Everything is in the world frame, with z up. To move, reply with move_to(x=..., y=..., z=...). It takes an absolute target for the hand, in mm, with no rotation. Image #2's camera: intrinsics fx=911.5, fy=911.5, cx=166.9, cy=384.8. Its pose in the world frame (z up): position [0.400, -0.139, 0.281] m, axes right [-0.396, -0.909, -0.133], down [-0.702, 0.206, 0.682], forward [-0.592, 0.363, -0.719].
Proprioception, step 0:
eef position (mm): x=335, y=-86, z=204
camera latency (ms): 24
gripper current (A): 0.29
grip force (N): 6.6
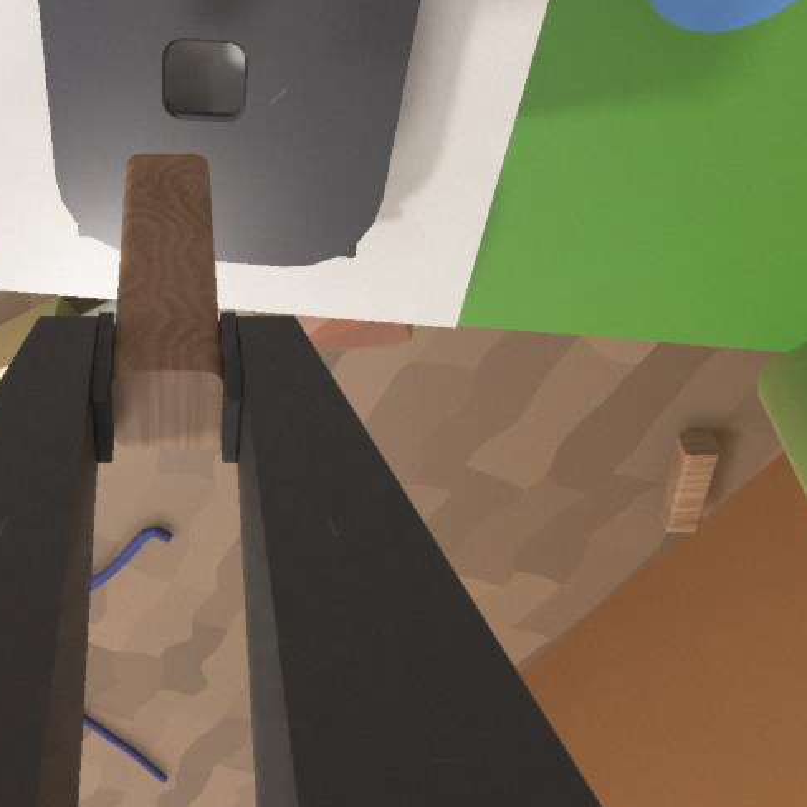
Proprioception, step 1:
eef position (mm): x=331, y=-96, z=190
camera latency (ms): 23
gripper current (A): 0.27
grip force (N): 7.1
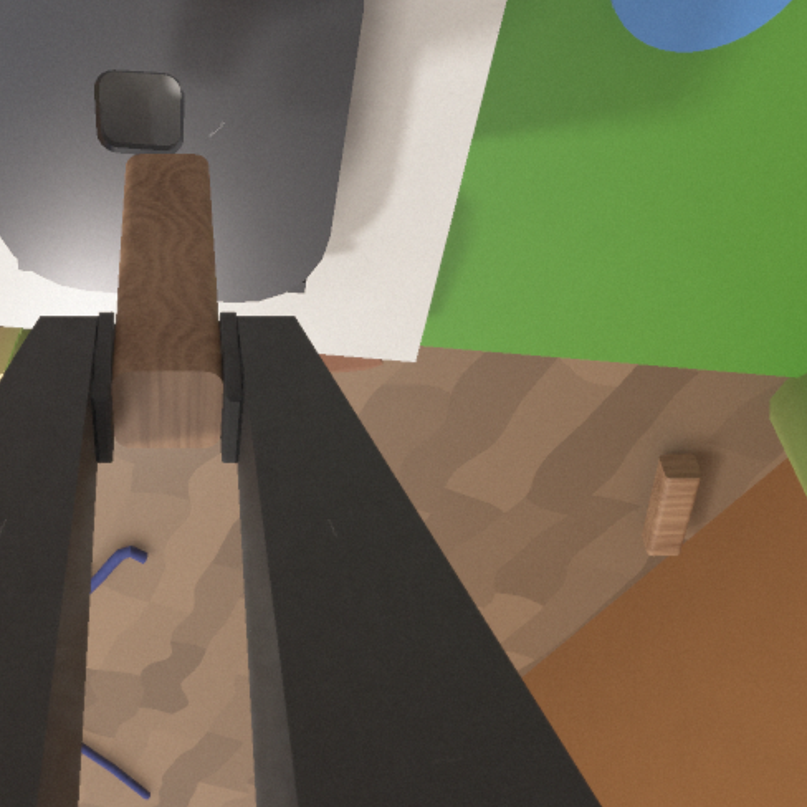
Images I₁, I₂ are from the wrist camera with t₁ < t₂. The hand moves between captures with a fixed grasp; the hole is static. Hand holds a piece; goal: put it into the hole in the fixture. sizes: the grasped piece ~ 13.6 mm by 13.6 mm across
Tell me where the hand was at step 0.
x=335, y=-86, z=204
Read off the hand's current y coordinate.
-96
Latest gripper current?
0.27 A
